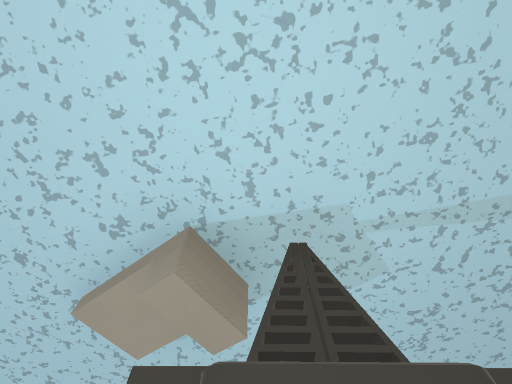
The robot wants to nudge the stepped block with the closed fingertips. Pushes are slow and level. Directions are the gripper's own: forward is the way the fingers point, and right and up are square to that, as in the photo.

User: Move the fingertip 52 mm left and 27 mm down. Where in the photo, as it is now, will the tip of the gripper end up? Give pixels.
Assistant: (205, 283)

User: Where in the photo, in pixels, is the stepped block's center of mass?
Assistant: (172, 298)

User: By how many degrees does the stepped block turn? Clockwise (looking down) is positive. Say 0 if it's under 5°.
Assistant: 0

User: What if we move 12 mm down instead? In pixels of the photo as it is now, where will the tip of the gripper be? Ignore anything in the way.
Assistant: (295, 264)

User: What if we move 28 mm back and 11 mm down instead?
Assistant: (303, 302)
